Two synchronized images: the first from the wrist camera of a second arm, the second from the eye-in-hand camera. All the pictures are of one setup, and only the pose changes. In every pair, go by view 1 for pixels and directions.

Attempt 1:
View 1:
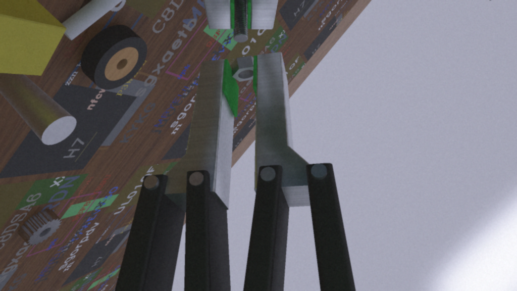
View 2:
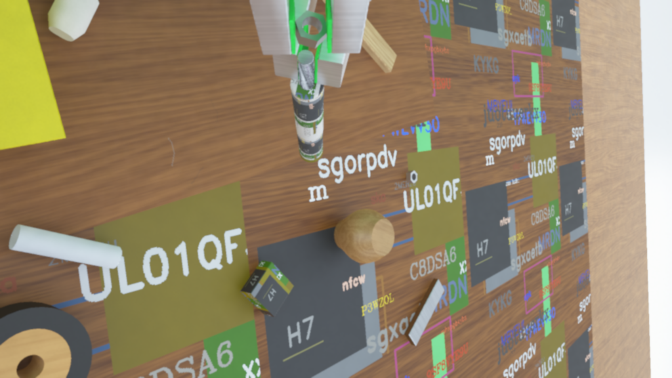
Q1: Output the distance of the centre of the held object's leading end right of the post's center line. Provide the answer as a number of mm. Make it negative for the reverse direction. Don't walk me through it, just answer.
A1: 1.2
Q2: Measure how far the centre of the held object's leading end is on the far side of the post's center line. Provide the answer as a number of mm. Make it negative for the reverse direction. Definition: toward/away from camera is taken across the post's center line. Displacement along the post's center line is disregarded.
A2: -2.4
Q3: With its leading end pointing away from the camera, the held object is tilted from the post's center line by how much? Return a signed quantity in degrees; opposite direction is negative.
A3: 3
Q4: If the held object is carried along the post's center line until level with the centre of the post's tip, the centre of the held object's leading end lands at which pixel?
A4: (243, 35)
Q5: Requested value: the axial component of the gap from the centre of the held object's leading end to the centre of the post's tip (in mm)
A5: 12.4 mm

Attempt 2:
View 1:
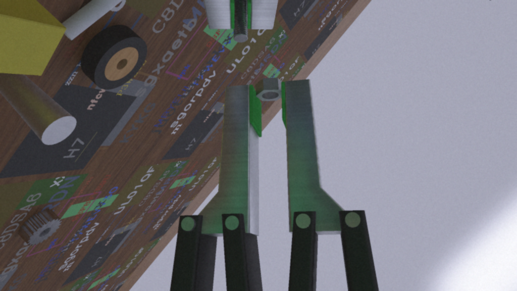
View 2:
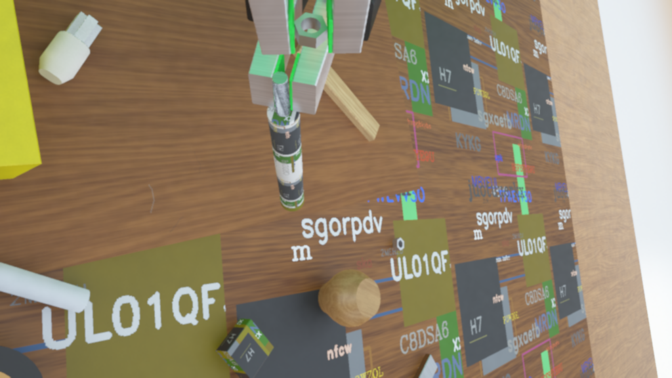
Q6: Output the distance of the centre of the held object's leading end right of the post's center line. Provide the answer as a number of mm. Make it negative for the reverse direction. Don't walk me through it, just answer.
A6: 11.0
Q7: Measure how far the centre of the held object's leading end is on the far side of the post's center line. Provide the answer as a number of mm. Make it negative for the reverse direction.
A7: -2.6
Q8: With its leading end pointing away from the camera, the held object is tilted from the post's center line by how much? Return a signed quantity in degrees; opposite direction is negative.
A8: 1
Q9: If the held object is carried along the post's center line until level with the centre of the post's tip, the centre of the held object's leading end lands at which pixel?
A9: (267, 34)
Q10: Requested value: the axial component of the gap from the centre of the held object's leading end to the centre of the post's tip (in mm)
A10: 21.5 mm

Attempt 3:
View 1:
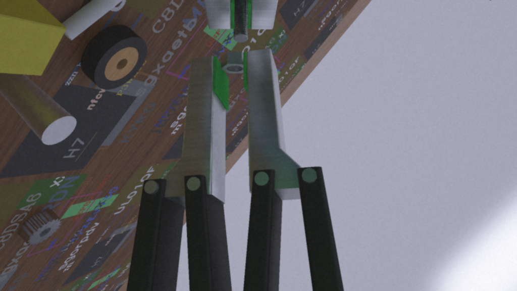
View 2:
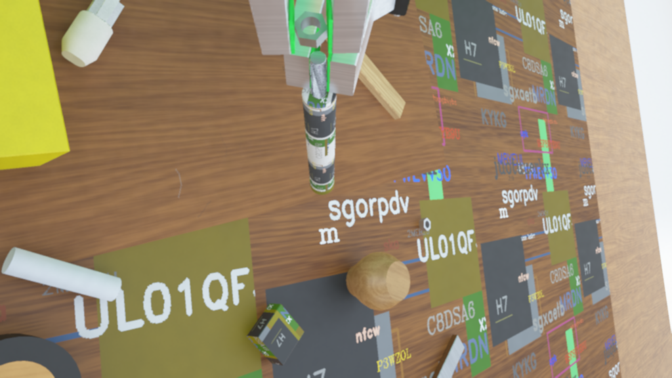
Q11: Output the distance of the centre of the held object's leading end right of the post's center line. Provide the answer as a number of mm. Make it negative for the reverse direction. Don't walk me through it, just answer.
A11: -2.4
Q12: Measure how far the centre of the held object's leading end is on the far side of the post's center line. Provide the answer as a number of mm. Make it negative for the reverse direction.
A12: -2.0
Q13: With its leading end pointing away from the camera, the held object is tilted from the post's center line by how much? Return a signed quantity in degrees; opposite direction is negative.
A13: -7
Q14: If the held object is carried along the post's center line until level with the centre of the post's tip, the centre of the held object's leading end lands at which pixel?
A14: (234, 35)
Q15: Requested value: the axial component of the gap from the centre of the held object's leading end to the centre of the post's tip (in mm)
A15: 9.3 mm

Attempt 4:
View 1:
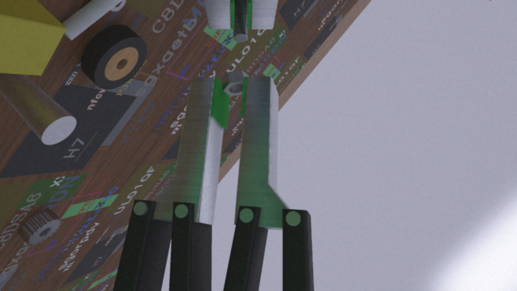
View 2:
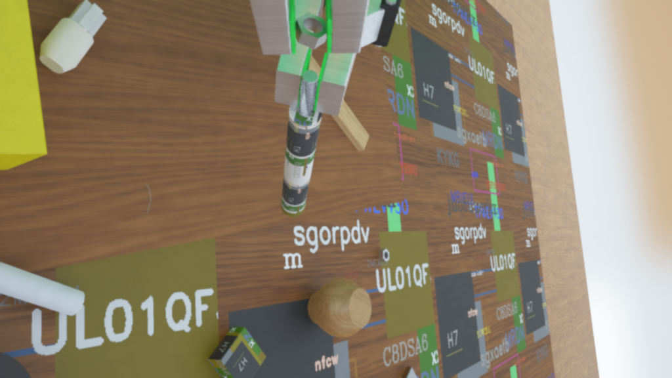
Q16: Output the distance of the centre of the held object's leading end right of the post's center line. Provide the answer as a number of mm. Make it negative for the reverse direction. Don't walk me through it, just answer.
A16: -2.4
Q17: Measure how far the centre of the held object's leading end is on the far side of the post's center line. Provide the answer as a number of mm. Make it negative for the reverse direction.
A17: -1.3
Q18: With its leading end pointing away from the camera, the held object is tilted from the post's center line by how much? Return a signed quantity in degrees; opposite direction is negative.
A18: 6
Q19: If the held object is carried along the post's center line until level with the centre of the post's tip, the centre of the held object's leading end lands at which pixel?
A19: (234, 36)
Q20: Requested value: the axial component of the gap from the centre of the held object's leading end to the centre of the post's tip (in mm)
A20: 18.1 mm

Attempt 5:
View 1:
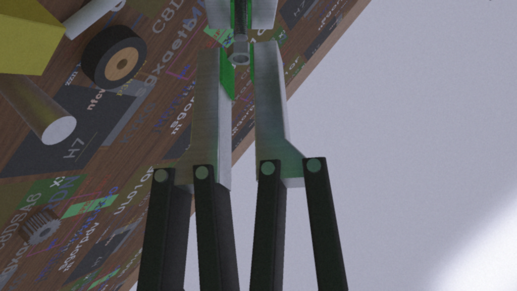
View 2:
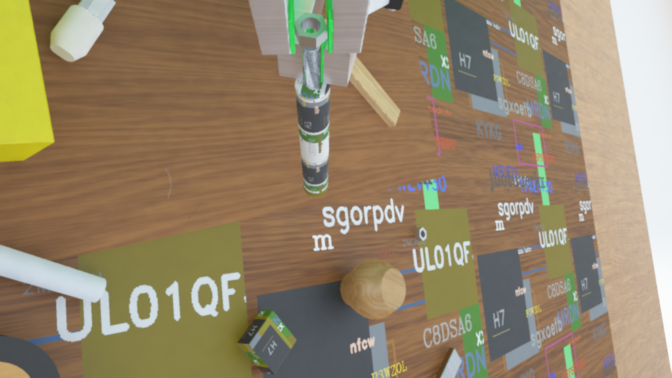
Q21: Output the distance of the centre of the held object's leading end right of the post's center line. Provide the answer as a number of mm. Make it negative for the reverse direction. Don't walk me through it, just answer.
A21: 0.0
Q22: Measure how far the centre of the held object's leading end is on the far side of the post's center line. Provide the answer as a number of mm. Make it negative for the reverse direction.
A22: 0.0
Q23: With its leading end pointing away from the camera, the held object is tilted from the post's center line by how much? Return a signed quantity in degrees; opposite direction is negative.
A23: 0
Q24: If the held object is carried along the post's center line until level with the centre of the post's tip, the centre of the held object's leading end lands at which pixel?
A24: (240, 38)
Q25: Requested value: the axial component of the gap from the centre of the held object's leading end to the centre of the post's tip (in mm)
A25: 4.2 mm

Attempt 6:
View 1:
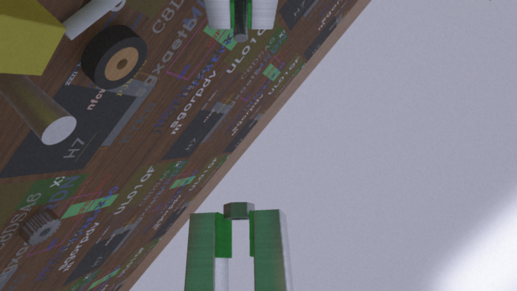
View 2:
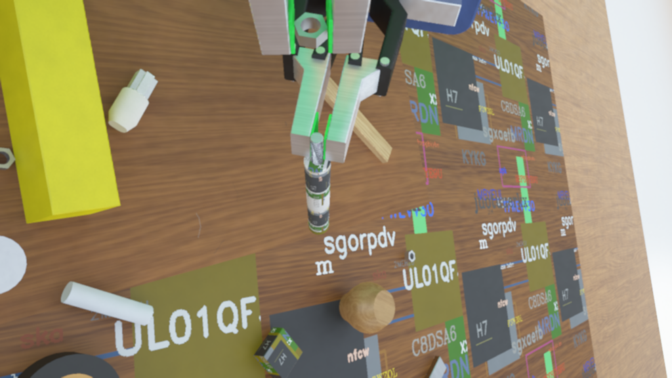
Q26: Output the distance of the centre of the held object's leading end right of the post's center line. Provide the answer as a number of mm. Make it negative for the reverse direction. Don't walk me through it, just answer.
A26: -1.1
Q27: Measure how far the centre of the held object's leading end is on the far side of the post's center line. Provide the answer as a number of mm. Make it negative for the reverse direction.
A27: 0.2
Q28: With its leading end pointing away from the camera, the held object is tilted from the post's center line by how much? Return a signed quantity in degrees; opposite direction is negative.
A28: 0
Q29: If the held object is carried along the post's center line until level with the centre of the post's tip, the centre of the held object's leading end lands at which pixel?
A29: (237, 39)
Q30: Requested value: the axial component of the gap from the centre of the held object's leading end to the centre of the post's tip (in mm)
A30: 66.9 mm
